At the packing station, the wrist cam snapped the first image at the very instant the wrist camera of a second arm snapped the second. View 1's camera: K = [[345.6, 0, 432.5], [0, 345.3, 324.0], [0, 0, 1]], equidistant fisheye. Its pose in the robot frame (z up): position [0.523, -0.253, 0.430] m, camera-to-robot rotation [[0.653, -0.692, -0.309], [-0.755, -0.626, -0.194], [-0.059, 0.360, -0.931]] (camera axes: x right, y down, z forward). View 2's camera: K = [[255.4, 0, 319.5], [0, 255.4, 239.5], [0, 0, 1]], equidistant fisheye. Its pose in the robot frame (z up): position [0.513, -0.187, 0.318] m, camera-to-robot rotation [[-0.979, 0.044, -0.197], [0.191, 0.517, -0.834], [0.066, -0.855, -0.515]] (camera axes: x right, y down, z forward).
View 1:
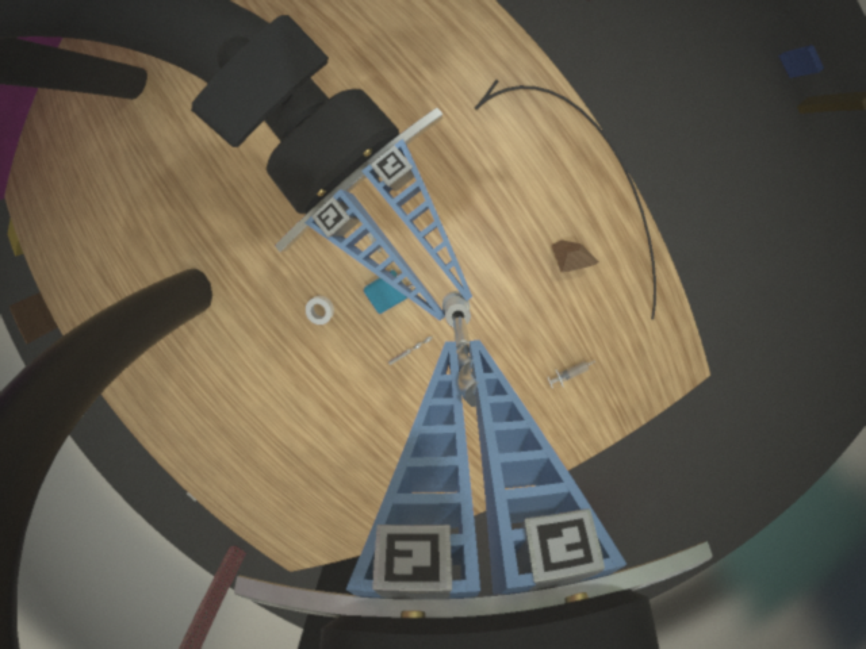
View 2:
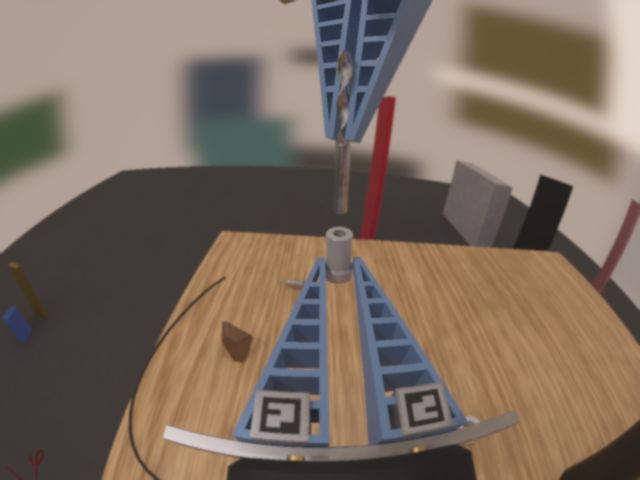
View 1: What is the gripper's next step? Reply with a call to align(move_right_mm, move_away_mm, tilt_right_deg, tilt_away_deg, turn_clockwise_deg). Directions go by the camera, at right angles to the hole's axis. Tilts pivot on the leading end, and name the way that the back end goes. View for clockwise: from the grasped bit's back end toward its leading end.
align(0.0, 0.0, 1, -1, 0)
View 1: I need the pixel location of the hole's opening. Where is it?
(458, 316)
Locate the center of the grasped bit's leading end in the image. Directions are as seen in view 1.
(459, 323)
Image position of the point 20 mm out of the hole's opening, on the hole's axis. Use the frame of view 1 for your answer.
(460, 327)
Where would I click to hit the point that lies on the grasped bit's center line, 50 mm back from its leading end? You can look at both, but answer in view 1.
(465, 364)
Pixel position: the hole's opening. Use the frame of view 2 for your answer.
(339, 233)
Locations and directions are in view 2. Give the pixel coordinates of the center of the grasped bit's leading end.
(340, 211)
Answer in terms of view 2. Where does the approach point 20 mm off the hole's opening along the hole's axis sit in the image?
(340, 197)
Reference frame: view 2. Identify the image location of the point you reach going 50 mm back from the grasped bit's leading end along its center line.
(344, 106)
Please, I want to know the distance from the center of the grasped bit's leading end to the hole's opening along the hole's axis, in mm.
12.7 mm
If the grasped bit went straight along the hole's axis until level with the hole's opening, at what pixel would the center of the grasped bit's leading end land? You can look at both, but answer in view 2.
(339, 233)
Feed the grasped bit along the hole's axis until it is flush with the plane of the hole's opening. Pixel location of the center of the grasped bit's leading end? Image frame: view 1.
(458, 316)
